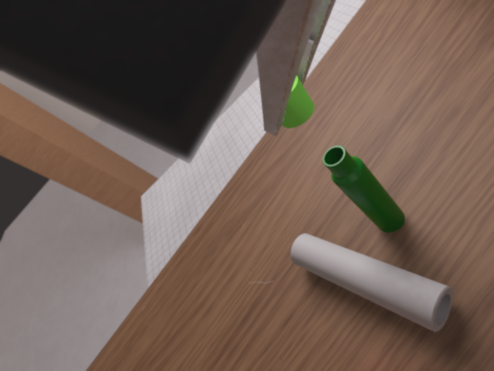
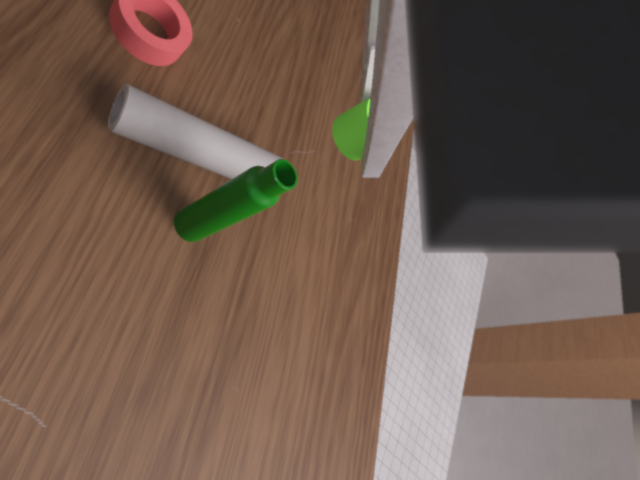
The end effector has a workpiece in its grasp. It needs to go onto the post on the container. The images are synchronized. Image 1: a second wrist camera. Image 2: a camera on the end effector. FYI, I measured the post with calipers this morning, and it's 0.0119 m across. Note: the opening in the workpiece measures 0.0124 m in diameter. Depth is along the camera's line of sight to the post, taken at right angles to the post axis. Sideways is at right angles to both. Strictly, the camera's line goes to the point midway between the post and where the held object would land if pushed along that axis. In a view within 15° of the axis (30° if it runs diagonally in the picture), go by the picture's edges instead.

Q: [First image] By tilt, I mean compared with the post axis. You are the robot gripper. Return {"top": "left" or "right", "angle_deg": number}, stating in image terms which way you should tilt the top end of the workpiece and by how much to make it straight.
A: {"top": "left", "angle_deg": 6}
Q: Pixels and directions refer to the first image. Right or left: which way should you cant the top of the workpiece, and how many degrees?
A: Left, 6 degrees
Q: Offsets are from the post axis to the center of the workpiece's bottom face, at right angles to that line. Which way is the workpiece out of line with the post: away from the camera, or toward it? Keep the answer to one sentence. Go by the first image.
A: It is out of line toward the camera.
